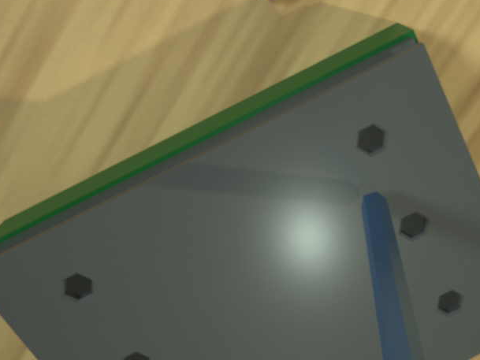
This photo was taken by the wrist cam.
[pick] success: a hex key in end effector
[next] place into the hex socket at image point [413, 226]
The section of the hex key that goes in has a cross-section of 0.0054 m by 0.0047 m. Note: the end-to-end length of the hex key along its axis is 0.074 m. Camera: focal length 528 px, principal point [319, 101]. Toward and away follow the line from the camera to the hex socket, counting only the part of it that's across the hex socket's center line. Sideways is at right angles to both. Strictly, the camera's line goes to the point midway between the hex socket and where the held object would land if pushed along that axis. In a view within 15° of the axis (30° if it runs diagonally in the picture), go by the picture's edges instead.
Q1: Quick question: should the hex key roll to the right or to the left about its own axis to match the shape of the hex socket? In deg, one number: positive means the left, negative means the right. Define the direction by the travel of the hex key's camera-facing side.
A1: 5
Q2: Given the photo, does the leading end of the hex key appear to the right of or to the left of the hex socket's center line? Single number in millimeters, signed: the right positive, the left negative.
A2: -4.7
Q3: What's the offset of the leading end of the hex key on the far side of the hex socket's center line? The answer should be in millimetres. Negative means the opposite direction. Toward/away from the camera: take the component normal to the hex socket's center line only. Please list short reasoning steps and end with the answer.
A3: Tip at [373, 202], hex socket at [413, 226]
Gap along the axis ≈ 2.7 mm
Pushed straight in, it lands at [370, 196]
Its miss has a component of 47.3 px nearer to the camera
Scale that way ≈ 4.24 px/mm
Offset = 47.3 / 4.24 = 11.2 mm
Answer: -11.2
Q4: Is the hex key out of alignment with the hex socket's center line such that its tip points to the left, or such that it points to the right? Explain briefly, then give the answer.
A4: Tip at [373, 202]
30 mm back along its center line: [393, 307]
If it were straight, that would be at [421, 294]
The difference has a component of 30.0 px to the left
At about 6.85 px/mm, that's 30.0 / 6.85 = 4.4 mm
Its rear end leans asin(4.4 / 30) = 8° that way, so its tip points to the right
Answer: right
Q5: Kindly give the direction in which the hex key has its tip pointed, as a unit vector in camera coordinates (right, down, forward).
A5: [0.00, -0.33, 0.94]
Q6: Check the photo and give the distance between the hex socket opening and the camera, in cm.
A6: 11.6 cm
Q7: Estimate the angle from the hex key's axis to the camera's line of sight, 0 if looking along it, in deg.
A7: 31°
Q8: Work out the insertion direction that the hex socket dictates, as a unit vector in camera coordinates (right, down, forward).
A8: [-0.13, -0.27, 0.95]
